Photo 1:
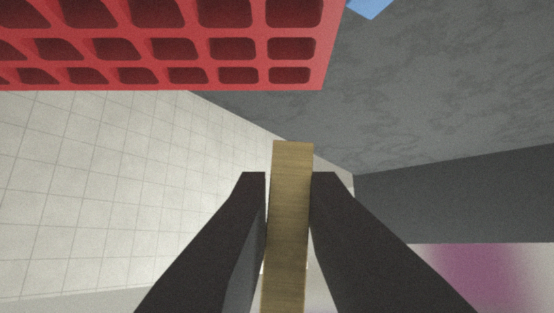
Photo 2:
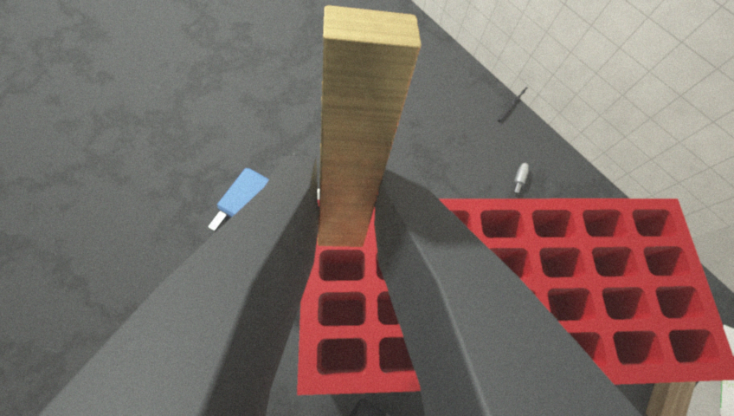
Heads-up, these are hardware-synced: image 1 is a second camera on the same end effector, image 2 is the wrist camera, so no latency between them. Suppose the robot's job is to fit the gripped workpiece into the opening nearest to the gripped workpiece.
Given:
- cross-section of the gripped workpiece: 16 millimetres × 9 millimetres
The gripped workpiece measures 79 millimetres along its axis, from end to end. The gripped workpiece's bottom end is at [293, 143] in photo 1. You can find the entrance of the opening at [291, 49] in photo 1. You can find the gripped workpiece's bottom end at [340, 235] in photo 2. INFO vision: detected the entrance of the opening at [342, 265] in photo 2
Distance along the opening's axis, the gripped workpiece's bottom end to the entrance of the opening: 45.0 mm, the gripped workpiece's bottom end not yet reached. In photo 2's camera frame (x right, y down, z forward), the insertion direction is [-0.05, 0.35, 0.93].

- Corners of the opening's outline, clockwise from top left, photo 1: [266, 37], [317, 37], [313, 60], [267, 60]
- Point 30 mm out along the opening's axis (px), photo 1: [292, 108]
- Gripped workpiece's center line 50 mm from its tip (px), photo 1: [283, 274]
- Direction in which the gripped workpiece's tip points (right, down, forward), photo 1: [0.08, -0.99, 0.15]
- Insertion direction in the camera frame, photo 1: [0.00, -0.95, 0.32]
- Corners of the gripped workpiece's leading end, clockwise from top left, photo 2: [318, 223], [362, 224], [363, 247], [317, 246]
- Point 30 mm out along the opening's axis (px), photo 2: [341, 249]
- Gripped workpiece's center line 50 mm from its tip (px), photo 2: [355, 140]
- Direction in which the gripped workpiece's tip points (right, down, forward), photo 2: [-0.13, 0.51, 0.85]
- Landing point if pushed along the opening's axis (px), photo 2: [342, 261]
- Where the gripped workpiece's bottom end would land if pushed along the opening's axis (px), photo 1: [290, 51]
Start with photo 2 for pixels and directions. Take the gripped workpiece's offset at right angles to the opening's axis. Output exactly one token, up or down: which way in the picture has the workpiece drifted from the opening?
up
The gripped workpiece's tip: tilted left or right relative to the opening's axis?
Left
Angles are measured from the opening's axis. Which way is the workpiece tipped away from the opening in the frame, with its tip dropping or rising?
dropping
